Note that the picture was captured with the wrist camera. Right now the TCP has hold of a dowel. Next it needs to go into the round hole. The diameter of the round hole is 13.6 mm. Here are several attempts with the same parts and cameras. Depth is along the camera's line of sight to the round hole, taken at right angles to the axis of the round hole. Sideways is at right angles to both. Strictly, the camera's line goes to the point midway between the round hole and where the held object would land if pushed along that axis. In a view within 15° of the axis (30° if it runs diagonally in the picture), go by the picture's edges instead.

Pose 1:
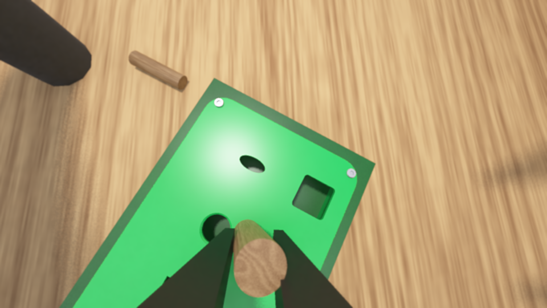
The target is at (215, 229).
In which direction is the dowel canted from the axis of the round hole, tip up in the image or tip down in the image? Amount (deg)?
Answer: 2° down
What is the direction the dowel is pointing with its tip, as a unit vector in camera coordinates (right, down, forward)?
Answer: [-0.20, 0.22, 0.96]

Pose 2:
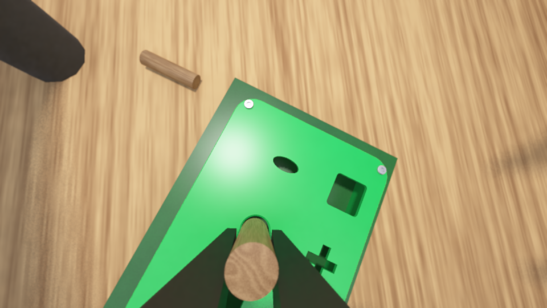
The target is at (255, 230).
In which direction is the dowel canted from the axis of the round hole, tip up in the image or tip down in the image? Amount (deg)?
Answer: 2° down
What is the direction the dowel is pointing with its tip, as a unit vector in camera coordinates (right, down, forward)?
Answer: [-0.08, 0.19, 0.98]

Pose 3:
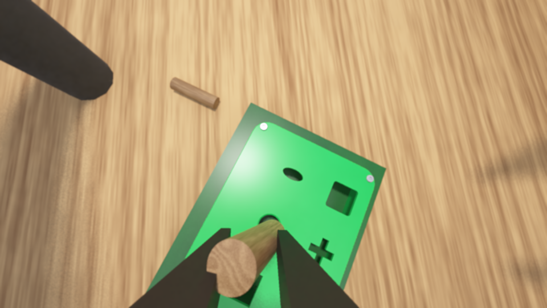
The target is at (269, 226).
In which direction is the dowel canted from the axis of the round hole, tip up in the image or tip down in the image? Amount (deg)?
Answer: 2° down
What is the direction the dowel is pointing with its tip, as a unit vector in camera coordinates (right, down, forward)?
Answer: [0.20, 0.22, 0.96]

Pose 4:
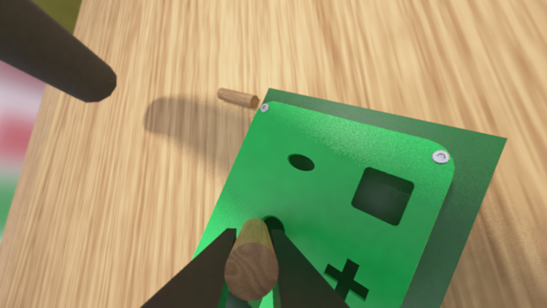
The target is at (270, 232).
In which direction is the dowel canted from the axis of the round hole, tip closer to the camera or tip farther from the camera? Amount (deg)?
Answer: 30° farther
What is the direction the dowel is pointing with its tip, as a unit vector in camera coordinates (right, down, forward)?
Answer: [-0.08, 0.19, 0.98]

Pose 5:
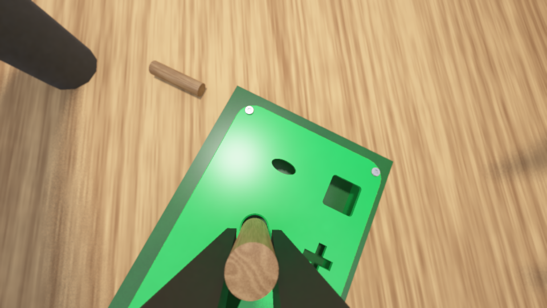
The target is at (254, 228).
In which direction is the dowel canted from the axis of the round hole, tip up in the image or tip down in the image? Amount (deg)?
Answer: 0°
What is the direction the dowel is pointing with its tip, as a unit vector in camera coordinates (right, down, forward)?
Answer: [-0.08, 0.19, 0.98]

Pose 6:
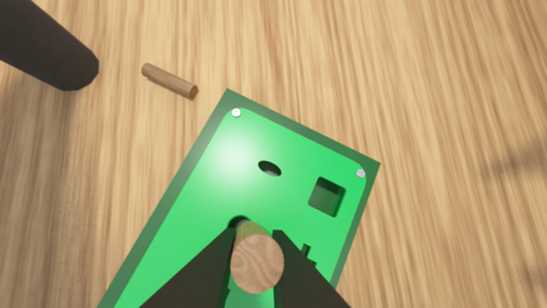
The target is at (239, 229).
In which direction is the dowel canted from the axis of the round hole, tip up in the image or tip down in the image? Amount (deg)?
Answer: 4° down
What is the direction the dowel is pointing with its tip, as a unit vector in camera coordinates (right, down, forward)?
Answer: [-0.15, 0.25, 0.96]

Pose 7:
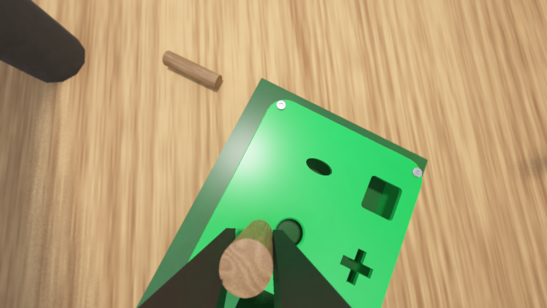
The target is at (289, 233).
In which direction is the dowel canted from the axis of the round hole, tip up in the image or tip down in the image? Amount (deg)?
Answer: 4° down
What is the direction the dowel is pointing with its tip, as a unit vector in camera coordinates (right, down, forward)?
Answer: [-0.01, 0.22, 0.97]

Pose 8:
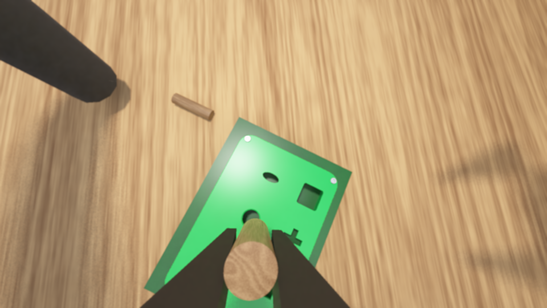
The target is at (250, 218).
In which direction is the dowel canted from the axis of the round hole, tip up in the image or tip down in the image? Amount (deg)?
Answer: 0°
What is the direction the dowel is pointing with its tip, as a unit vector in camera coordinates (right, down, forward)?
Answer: [-0.07, 0.20, 0.98]
